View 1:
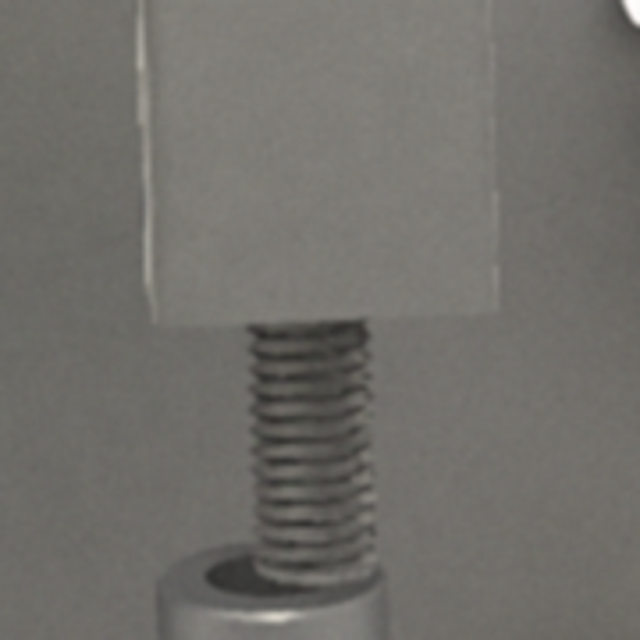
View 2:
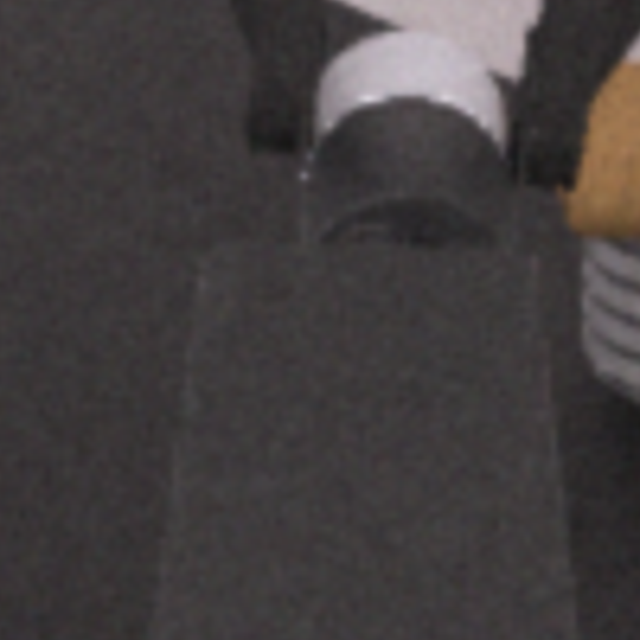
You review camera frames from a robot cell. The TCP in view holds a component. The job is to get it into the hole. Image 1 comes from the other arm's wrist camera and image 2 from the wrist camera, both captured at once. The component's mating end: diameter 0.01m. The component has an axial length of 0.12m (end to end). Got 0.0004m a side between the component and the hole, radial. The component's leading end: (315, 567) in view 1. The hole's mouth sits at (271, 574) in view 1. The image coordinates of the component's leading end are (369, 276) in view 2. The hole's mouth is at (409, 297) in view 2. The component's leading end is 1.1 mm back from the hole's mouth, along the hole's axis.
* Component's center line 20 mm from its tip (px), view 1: (308, 316)
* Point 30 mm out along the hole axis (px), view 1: (259, 202)
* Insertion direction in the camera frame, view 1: [0.03, 1.00, 0.09]
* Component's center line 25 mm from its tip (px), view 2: (367, 415)
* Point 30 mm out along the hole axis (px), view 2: (412, 470)
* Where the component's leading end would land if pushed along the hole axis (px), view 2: (369, 270)
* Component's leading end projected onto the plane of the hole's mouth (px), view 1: (316, 581)
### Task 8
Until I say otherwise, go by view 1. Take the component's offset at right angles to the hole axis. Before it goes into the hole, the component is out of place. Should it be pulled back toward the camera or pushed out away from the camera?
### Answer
Pushed out
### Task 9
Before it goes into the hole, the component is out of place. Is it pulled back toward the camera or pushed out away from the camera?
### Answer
Pulled back
